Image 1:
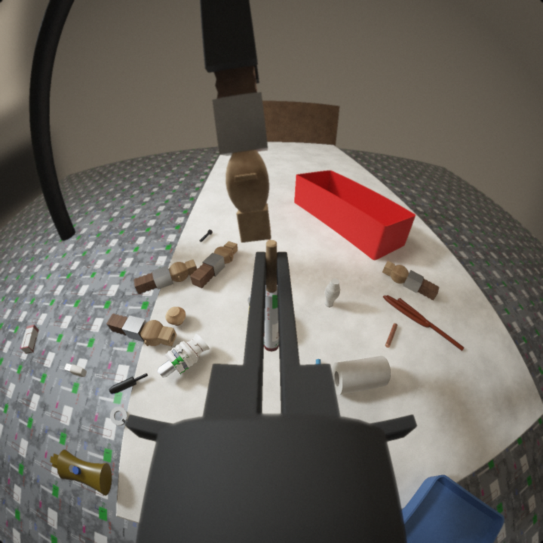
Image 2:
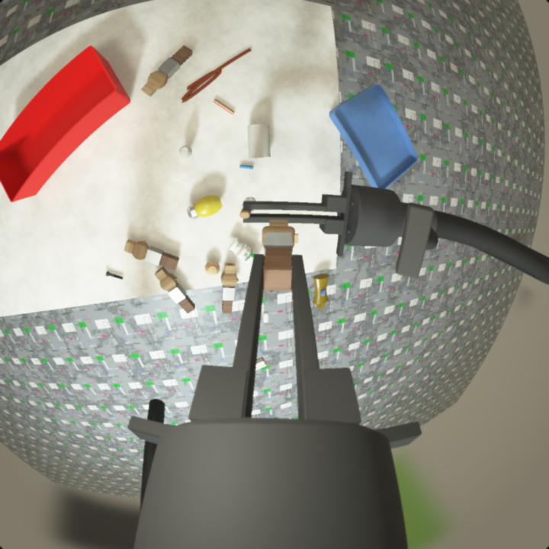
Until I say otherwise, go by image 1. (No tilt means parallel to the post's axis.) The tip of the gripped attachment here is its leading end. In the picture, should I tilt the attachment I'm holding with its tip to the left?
Yes
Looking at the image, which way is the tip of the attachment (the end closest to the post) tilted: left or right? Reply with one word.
right
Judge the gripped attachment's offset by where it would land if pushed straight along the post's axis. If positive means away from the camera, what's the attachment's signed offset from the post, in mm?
-35.8 mm
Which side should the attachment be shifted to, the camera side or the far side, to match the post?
The far side, 35.8 mm.
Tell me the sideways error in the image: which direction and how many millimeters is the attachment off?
Left, 8.5 mm
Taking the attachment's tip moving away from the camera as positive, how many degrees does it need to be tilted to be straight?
3°
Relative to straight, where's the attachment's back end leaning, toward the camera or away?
It's leaning away from the camera.
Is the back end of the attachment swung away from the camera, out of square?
Yes
